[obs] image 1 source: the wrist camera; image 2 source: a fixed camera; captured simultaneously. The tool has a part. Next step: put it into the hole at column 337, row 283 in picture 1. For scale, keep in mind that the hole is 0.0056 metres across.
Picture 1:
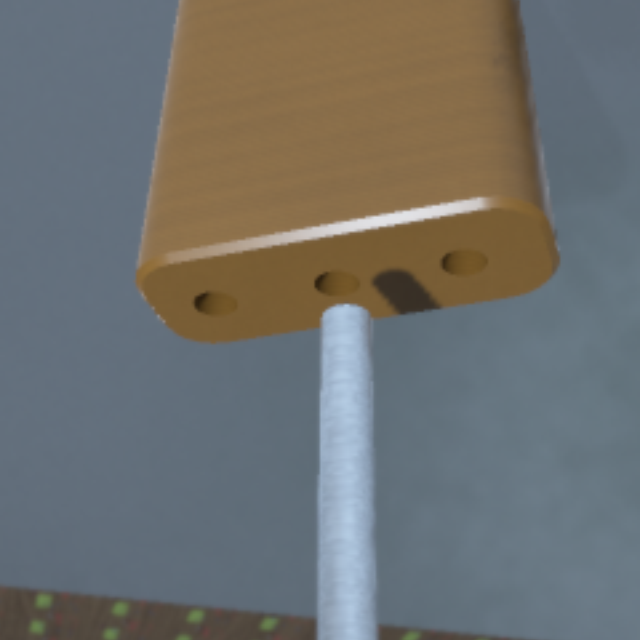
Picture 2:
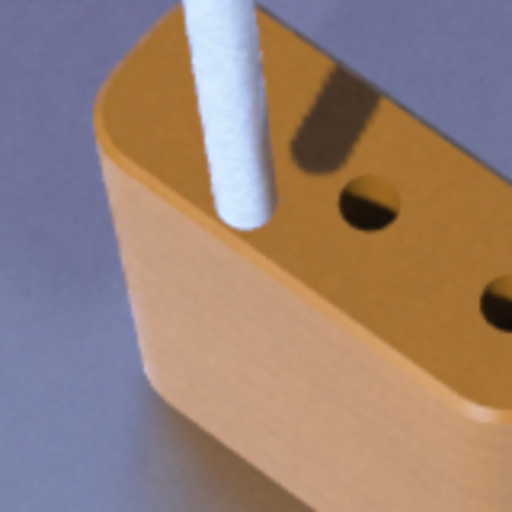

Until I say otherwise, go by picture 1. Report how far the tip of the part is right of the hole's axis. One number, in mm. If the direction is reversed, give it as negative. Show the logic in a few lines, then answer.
Tip at (346, 314), hole at (337, 283)
Gap along the axis ≈ 11.5 mm
Pushed straight in, it lands at (346, 227)
Its miss has a component of 9.4 px right
Scale that way ≈ 8.39 px/mm
Offset = 9.4 / 8.39 = 1.1 mm
Answer: 1.1

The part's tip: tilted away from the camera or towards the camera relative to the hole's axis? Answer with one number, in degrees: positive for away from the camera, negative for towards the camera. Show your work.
Tip at (346, 314)
30 mm back along its center line: (347, 607)
If it were straight, that would be at (345, 608)
The difference has a component of 0.6 px towards the camera
At about 4.1 px/mm, that's 0.6 / 4.1 = 0.1 mm
Its back end leans asin(0.1 / 30) = 0° that way
Answer: 0

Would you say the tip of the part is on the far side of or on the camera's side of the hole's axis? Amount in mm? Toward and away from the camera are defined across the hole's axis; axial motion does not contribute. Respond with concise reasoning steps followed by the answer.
Picture 1: tip at (346, 314), hole at (337, 283)
Picture 2: tip at (247, 202), hole at (369, 203)
Let g be the gap along the axis, d the offset away from picture 1's camera, and s the offset to the right in picture 1
s ≈ 1.1 mm
In picture 1 it looks 3.2 mm out along the axis: 0.84 g + 0.55 d = 3.2
In picture 2 it looks -10.5 mm across the axis (right is positive): 0.85 d - 0.53 s = -10.5
Solving: g = 11.4 mm, d = -11.7 mm
Answer: Camera's side, 11.7 mm

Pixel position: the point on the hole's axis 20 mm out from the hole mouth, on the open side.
(335, 439)

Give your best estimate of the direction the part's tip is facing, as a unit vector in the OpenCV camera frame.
[0.00, -0.69, 0.73]

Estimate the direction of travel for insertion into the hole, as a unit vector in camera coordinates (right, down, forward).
[0.01, -0.69, 0.72]

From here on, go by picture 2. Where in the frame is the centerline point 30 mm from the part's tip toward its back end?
(221, 22)

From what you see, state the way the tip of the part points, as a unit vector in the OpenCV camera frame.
[0.02, 0.27, 0.96]

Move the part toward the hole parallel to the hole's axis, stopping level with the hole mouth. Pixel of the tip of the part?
(254, 262)
